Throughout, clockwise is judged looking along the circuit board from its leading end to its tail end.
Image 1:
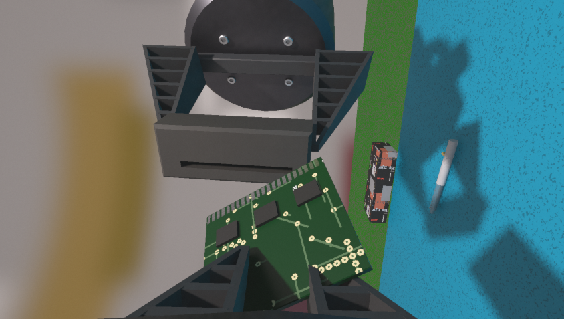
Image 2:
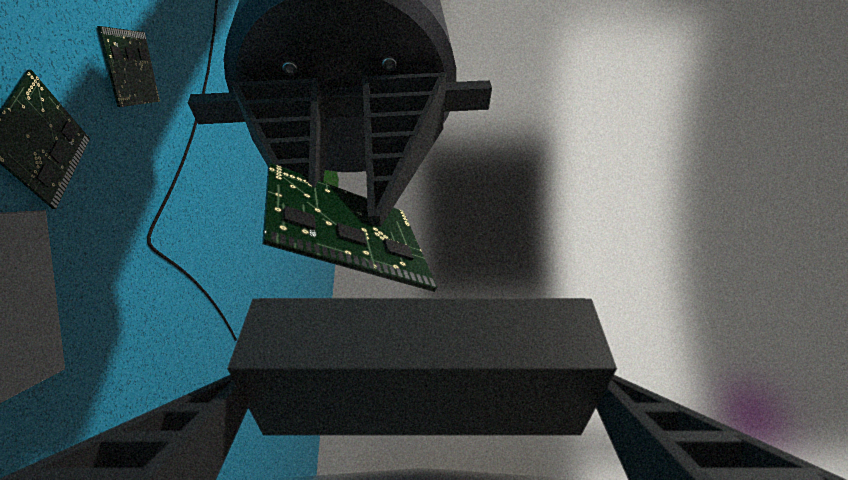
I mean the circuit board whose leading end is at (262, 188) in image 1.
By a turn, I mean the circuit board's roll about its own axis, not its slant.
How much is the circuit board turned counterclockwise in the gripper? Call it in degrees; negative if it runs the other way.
-30
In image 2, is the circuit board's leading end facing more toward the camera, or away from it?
toward
